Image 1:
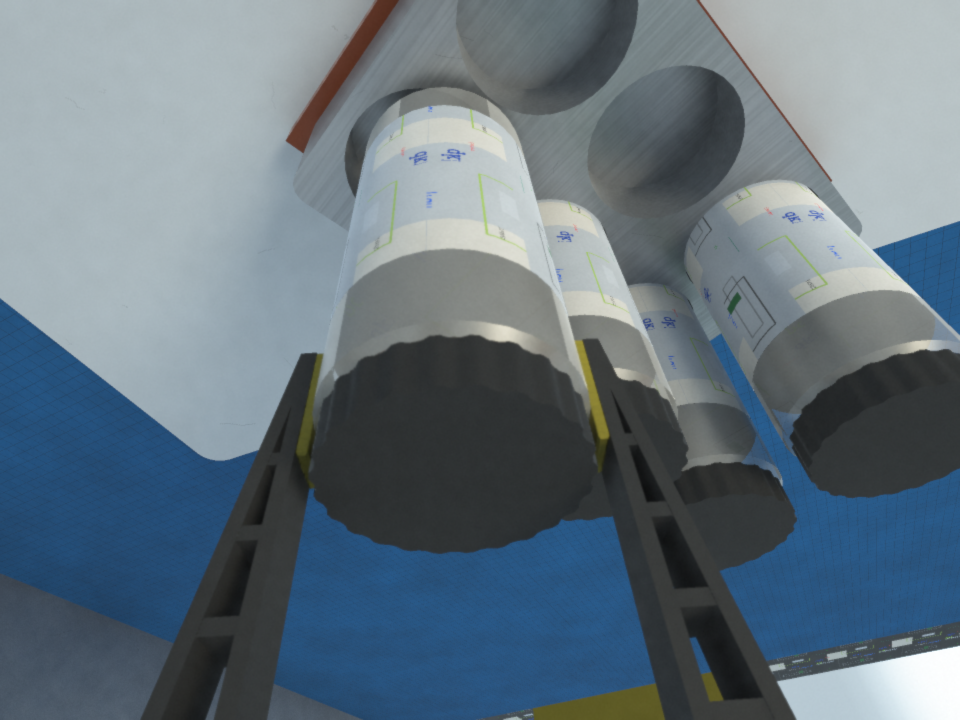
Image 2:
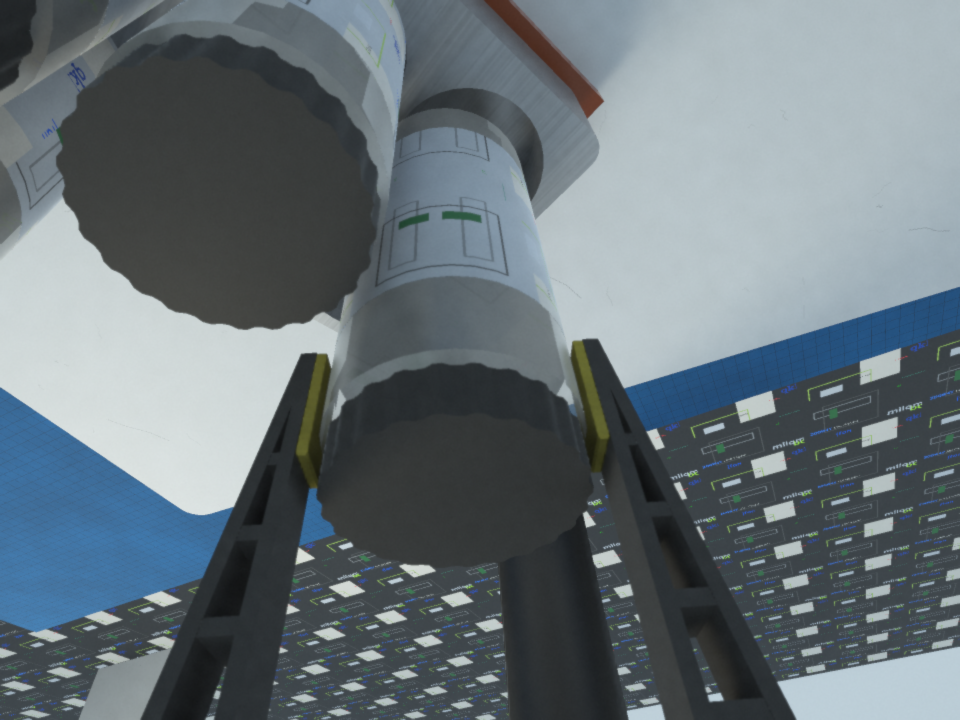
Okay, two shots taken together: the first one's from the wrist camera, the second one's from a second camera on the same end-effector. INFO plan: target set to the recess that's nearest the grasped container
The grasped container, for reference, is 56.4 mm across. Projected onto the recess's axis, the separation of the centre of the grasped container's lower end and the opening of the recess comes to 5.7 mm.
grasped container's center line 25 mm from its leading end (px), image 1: [445, 201]

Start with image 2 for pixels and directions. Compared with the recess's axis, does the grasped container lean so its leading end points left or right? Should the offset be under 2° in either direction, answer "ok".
ok
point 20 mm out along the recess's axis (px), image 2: [469, 194]
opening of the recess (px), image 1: [423, 169]
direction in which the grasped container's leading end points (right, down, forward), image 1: [-0.05, -0.68, 0.73]
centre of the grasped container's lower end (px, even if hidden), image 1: [444, 167]
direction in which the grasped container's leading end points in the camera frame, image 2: [-0.05, -0.68, 0.73]
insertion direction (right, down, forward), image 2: [-0.05, -0.68, 0.73]
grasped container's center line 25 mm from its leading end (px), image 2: [447, 219]
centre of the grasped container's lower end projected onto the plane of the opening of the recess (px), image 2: [445, 177]
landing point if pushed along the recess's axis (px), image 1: [444, 160]

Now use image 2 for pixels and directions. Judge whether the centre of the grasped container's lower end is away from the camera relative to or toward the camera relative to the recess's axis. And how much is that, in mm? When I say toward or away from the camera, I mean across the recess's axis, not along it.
2.9 mm away
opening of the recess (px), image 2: [466, 169]

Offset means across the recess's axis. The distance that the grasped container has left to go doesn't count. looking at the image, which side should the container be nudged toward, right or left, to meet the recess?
right
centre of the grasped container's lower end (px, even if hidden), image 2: [445, 184]
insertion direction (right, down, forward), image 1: [-0.05, -0.68, 0.73]
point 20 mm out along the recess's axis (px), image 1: [422, 195]
